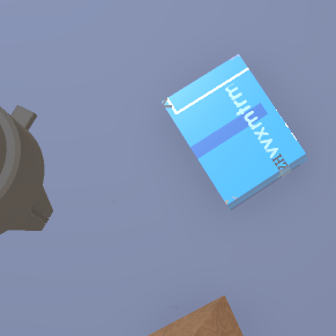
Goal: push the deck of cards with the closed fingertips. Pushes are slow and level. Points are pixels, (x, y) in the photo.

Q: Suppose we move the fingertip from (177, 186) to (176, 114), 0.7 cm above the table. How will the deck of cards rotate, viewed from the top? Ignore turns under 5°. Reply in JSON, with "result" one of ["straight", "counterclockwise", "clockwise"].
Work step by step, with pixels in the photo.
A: In the photo, it goes mostly up.
The center of mass is at (234, 131).
The push's line passes left of the center of mass.
Pushing up, left of the center of mass, turns it clockwise.
Answer: {"result": "clockwise"}
